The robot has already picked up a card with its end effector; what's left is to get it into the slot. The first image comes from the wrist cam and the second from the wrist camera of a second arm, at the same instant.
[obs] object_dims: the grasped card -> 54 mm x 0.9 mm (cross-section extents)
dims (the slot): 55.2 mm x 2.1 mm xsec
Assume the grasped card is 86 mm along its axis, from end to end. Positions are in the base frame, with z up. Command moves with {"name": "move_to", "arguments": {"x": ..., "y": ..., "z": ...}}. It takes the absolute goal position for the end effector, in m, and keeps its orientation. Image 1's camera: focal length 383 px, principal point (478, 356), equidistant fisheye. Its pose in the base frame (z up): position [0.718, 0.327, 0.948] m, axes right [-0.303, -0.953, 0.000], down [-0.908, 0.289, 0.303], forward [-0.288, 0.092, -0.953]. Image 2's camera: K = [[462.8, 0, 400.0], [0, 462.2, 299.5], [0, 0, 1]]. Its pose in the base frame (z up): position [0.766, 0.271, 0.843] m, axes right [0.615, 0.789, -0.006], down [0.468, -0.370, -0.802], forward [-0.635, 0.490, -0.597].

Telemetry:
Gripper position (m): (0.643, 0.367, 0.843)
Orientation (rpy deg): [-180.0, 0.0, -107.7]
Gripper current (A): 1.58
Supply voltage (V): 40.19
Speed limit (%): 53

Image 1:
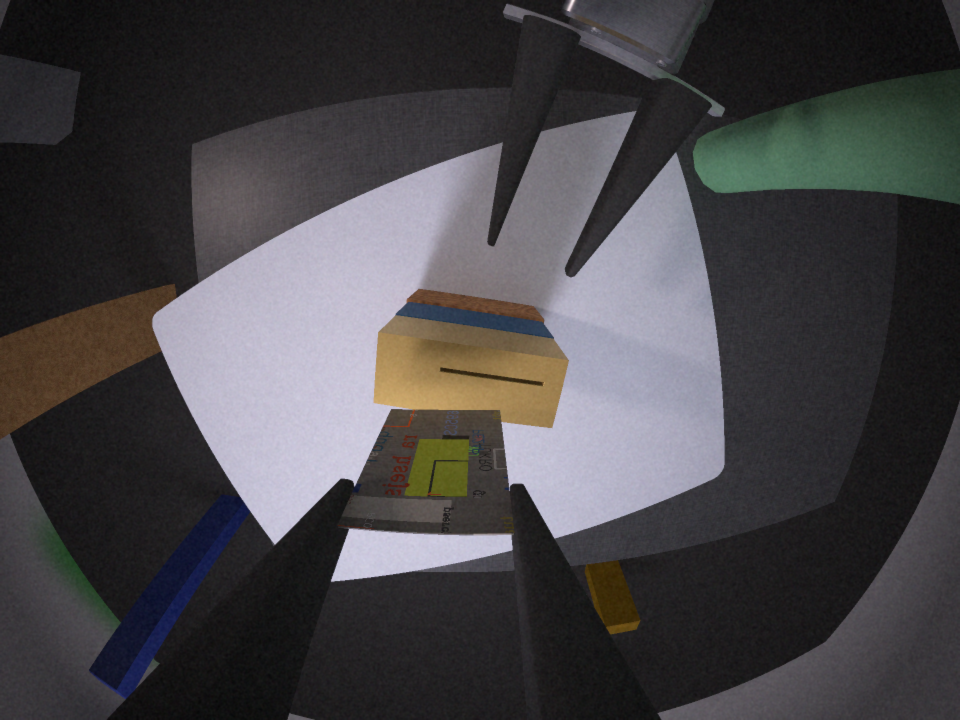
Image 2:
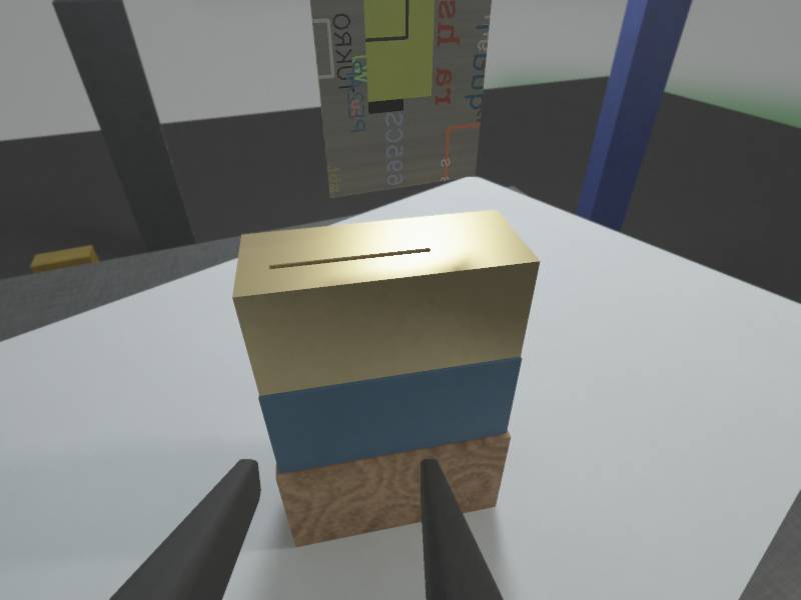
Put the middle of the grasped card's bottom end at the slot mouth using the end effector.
{"name": "move_to", "arguments": {"x": 0.646, "y": 0.341, "z": 0.825}}
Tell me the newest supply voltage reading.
40.19 V
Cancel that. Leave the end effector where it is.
{"name": "move_to", "arguments": {"x": 0.643, "y": 0.367, "z": 0.843}}
